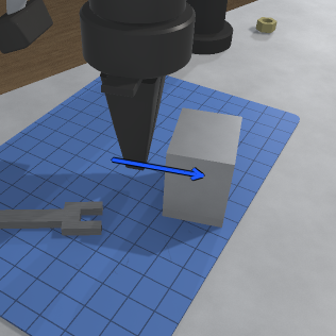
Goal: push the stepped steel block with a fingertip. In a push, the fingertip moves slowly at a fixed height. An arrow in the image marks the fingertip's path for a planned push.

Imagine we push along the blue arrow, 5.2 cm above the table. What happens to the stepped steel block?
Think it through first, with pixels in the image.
The push goes from (113, 159) to (201, 175).
In the image, it goes mostly right.
The center of mass is at (203, 162). Projected to the push's height, it's at (206, 141).
The push's line passes below the center of mass.
Pushing right, below the center of mass, turns it counterclockwise.
Answer: It slides, and turns counterclockwise by about 25° (seen from above).
